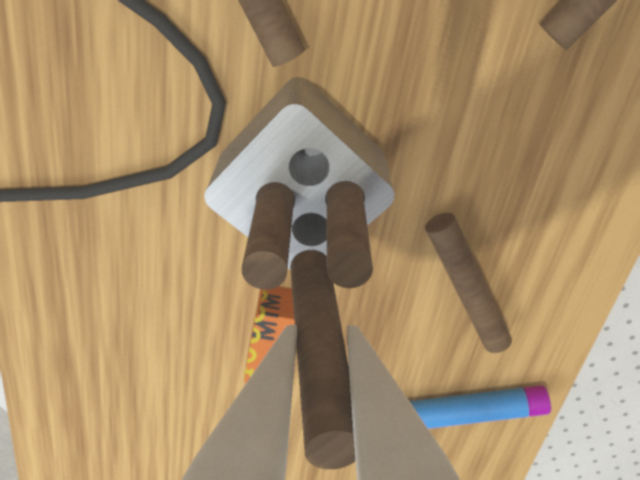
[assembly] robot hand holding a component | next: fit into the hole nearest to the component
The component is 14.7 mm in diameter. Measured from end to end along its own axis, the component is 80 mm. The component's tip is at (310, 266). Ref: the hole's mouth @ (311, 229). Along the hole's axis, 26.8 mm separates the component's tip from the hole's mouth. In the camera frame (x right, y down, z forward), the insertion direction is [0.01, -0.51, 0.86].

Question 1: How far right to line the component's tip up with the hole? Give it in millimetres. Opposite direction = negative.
-0.1
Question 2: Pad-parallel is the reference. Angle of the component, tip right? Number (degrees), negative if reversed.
-5
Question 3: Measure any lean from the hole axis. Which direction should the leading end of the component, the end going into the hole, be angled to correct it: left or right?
right
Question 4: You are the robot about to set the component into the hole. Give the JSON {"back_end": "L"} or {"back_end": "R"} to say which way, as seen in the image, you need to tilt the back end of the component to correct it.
{"back_end": "L"}
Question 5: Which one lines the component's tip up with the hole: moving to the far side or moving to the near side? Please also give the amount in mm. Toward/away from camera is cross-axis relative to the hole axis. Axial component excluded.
0.0 mm
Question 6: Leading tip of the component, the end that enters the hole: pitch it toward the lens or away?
Away
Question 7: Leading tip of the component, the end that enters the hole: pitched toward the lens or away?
Toward the lens
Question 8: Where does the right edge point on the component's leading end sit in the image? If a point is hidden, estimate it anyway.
(330, 265)
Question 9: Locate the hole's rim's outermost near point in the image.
(311, 212)
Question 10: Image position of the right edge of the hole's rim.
(330, 230)
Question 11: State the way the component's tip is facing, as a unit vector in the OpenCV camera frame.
[-0.09, -0.53, 0.84]
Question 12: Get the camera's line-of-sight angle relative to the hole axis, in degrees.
30°
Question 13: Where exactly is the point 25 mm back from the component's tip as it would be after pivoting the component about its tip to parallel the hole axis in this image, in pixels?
(308, 308)
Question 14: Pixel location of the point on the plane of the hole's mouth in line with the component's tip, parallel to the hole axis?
(311, 229)
